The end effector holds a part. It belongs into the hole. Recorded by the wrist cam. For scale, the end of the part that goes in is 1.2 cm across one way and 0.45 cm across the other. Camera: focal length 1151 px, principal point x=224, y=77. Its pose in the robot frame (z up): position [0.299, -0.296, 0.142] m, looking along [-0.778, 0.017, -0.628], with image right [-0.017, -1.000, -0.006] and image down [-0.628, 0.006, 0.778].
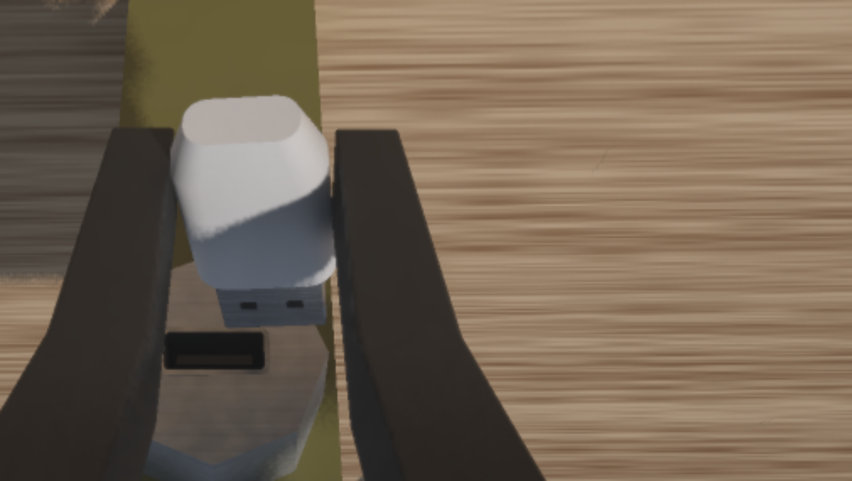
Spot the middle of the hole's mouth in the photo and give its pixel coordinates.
x=214, y=350
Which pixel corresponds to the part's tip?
x=275, y=309
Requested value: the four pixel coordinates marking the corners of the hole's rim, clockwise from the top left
x=164, y=331, x=264, y=331, x=264, y=369, x=163, y=370
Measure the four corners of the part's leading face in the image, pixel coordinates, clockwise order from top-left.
x=226, y=294, x=325, y=291, x=326, y=325, x=225, y=329
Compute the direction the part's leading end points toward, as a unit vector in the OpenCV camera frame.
[0.12, 0.61, 0.78]
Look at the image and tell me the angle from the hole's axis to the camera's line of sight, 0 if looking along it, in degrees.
26
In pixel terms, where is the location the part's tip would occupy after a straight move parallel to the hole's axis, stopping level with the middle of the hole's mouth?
x=274, y=353
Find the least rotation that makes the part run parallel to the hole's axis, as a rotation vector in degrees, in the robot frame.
[0, 1, -6]
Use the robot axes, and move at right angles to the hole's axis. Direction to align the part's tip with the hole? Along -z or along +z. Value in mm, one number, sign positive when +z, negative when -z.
-0.4
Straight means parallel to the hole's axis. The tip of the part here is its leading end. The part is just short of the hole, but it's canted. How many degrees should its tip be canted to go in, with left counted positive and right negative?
+6°
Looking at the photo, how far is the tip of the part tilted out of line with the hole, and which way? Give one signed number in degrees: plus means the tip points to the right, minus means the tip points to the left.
6°
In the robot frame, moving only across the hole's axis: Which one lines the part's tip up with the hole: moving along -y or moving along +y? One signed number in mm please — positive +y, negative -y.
7.6
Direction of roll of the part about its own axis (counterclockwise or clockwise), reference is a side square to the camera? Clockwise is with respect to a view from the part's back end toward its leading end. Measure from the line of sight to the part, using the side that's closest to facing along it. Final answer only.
Clockwise
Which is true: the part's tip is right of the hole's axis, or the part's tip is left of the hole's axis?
Right
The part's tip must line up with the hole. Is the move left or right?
Left
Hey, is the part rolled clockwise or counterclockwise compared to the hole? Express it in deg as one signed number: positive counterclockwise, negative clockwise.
-1
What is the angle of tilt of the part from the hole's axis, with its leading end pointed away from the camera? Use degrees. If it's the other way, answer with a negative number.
1
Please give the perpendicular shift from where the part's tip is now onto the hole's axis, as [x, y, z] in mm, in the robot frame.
[0.0, 7.6, -0.4]
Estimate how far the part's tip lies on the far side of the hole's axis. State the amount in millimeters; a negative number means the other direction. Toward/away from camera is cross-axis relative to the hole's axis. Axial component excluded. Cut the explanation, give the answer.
-0.4
